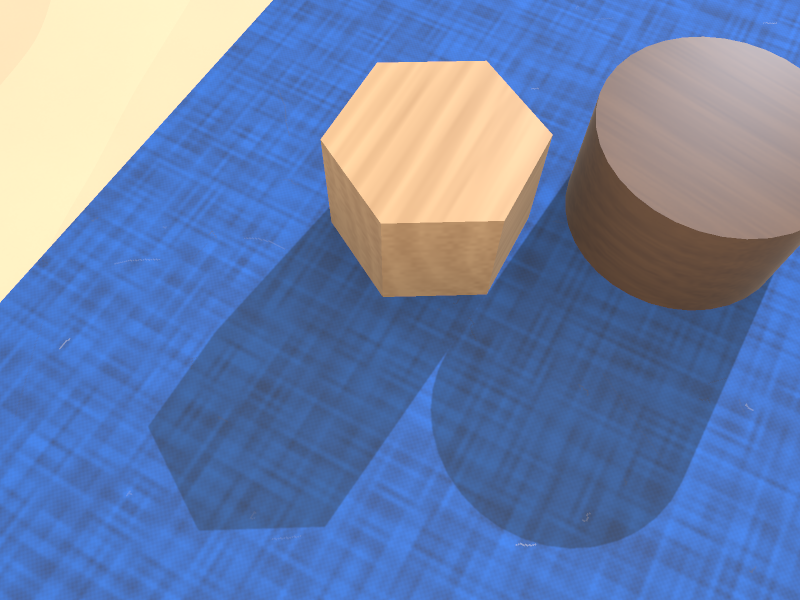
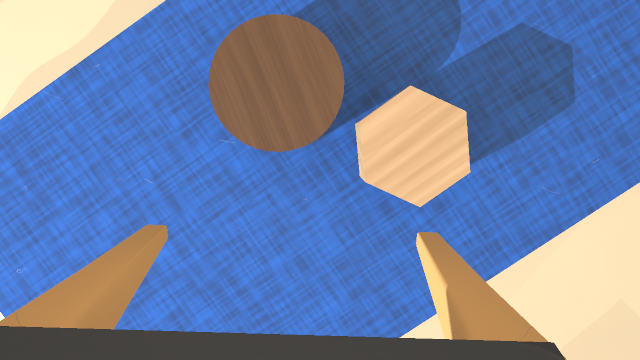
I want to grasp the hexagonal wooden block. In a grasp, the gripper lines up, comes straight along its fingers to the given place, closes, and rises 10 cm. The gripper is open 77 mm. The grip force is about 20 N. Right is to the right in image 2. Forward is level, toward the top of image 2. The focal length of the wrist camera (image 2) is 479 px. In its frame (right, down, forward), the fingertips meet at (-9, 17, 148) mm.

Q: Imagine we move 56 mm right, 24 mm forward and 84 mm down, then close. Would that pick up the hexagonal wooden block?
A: No

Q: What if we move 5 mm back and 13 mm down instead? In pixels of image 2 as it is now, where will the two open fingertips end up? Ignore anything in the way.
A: (180, 238) and (408, 245)

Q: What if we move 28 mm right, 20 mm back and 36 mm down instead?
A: (271, 266) and (470, 271)

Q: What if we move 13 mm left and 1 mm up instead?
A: (124, 232) and (373, 238)

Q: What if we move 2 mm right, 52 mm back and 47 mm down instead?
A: (211, 334) and (397, 340)

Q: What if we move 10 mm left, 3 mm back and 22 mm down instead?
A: (159, 228) and (376, 234)

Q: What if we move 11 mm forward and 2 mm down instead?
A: (168, 194) and (416, 201)

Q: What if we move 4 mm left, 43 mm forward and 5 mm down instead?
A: (157, 92) and (403, 98)
